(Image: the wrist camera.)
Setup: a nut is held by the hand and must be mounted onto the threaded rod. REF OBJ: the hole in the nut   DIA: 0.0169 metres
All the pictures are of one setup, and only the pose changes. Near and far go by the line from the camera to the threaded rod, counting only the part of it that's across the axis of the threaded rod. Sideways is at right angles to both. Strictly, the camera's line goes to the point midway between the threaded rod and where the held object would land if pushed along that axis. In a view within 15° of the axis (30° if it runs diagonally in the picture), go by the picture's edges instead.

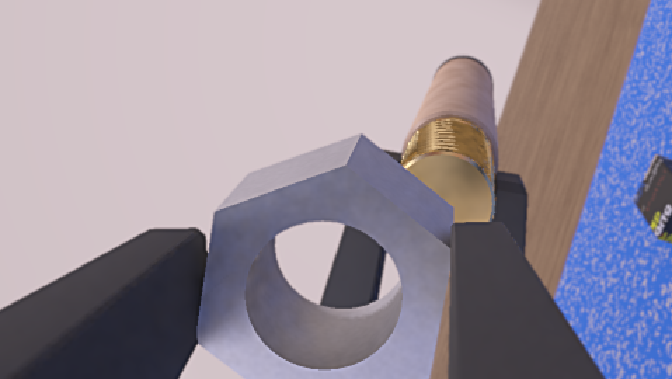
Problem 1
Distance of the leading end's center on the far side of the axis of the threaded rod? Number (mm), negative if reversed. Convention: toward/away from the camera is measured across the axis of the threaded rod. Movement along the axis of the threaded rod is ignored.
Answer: 4
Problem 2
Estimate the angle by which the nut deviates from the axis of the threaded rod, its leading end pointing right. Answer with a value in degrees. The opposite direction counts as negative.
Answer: -3
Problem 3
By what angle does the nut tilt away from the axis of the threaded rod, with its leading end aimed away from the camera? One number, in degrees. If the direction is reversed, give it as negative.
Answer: -1
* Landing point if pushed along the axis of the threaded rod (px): [362, 207]

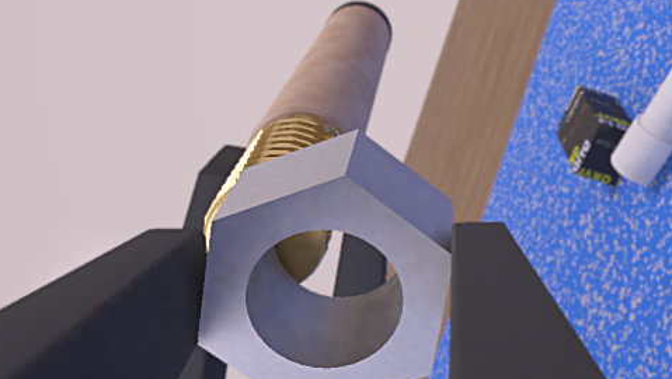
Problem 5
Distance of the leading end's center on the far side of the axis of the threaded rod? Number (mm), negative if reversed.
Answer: -4
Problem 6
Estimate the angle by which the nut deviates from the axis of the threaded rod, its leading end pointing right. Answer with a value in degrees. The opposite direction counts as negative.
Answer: 0
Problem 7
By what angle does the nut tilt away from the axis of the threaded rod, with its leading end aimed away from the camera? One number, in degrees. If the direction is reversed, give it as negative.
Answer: 0
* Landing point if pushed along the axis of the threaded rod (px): [342, 234]
